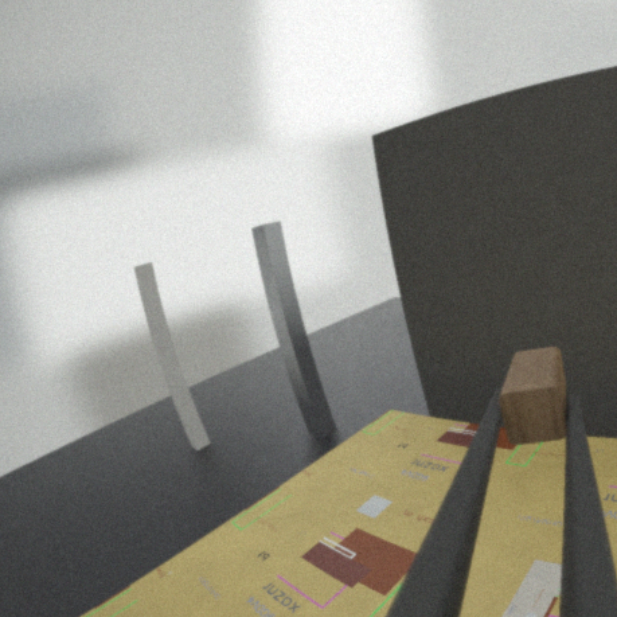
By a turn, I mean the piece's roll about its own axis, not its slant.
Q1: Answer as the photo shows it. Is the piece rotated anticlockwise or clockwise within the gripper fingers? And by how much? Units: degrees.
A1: 16° anticlockwise
